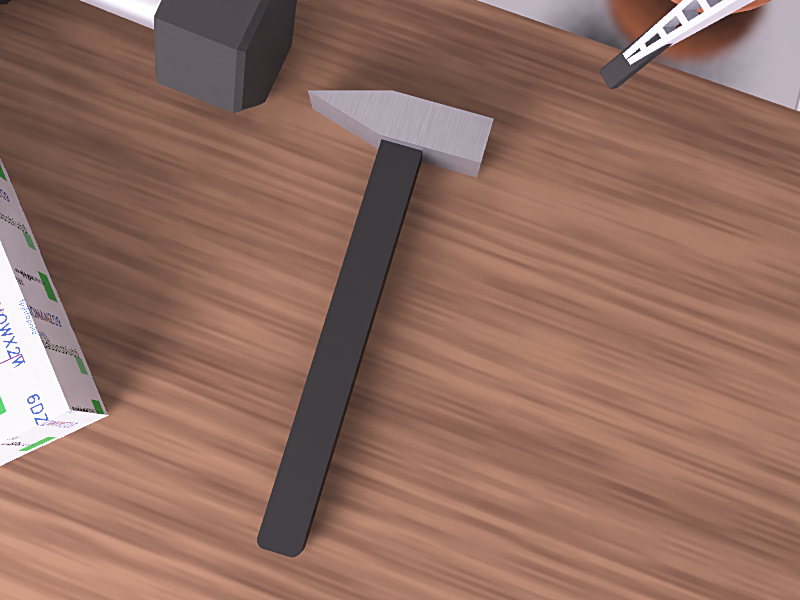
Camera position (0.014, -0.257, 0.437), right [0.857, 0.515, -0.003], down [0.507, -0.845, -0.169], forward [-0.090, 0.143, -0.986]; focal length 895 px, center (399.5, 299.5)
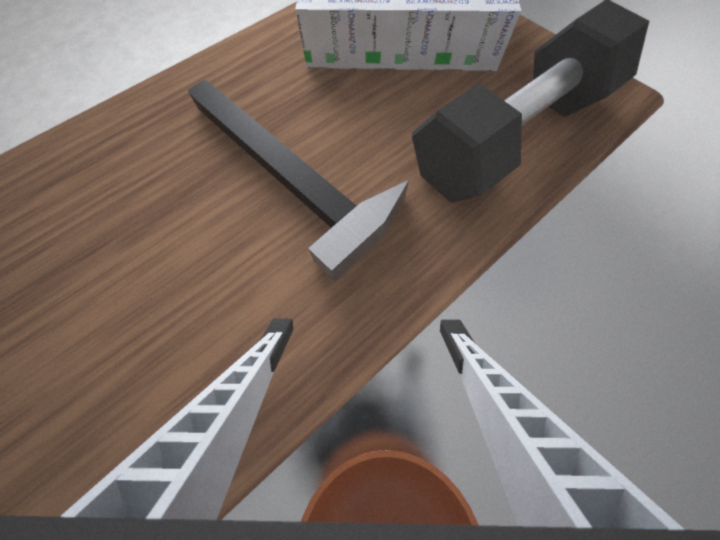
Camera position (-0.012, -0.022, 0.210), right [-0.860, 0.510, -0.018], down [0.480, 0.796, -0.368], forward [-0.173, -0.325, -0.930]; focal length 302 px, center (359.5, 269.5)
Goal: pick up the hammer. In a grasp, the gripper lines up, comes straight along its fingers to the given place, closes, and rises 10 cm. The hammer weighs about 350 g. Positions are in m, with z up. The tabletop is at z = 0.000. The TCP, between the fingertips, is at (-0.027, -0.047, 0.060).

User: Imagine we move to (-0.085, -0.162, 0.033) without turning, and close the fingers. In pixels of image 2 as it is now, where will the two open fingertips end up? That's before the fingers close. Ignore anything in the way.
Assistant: (302, 159) and (401, 158)

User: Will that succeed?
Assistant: No
